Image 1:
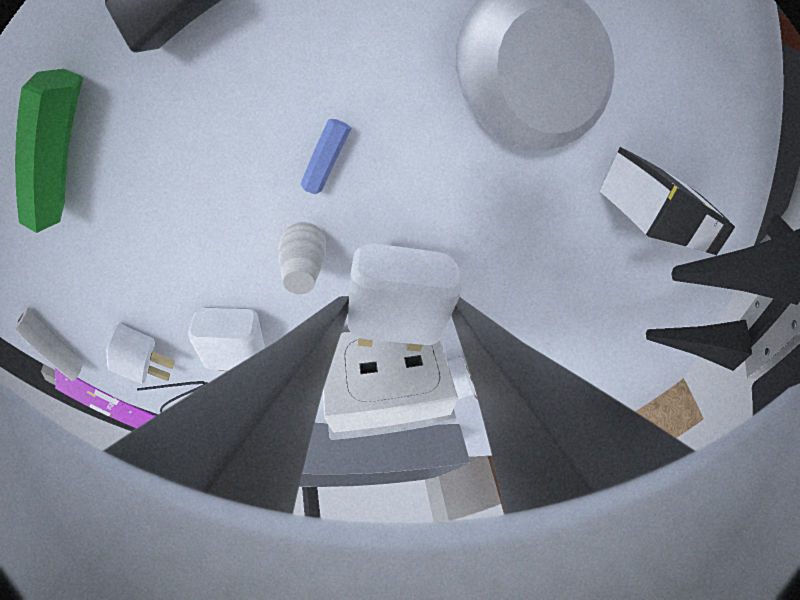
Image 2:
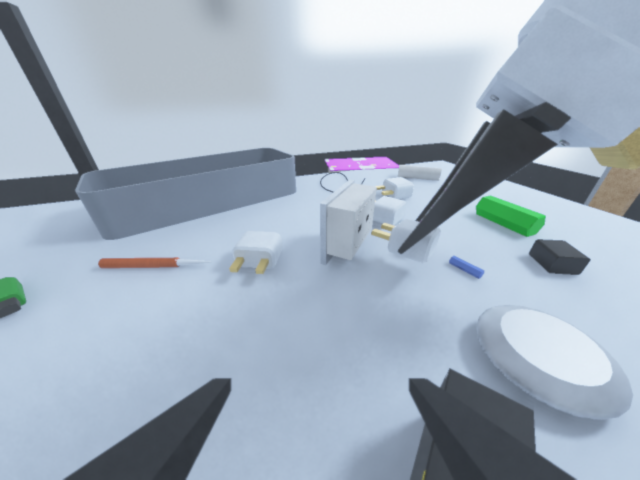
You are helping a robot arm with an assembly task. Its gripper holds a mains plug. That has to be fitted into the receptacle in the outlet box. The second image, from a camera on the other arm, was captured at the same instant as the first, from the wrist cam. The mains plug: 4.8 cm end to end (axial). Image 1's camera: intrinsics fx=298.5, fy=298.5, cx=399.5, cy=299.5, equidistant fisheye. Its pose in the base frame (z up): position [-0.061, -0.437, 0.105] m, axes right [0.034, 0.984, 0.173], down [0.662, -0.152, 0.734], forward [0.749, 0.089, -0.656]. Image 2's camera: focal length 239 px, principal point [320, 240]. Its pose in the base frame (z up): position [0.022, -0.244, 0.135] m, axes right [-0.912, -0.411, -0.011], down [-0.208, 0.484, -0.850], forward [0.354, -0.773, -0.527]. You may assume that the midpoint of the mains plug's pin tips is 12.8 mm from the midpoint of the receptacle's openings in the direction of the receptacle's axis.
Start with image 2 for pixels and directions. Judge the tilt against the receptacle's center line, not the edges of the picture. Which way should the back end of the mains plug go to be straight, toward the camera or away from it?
Away from the camera, by 8°.

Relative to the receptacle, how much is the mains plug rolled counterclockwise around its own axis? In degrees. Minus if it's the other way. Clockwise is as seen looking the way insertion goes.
-10

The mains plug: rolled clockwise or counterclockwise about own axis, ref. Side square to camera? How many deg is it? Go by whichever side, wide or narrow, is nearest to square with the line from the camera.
Counterclockwise, 20 degrees

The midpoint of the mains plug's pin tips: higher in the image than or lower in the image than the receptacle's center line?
Lower

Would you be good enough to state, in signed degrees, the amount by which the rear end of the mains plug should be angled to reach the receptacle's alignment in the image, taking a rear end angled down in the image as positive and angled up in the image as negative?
-5°

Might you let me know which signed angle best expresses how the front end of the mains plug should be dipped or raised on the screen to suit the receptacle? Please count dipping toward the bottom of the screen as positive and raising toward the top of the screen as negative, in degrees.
+5°
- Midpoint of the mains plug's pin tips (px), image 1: [389, 345]
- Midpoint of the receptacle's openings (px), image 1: [391, 364]
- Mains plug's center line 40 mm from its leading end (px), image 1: [405, 280]
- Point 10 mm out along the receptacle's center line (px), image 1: [390, 353]
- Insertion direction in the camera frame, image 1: [-0.01, 0.67, 0.74]
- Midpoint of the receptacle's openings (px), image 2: [363, 223]
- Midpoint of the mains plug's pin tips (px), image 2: [377, 228]
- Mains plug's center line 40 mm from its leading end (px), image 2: [424, 242]
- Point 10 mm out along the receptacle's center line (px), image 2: [374, 225]
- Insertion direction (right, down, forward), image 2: [-0.89, -0.23, 0.39]
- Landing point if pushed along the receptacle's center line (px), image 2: [363, 225]
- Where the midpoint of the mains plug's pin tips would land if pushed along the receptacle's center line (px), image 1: [389, 360]

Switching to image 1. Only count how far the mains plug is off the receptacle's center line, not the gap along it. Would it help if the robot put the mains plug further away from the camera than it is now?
No

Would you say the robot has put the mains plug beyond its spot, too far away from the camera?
Yes
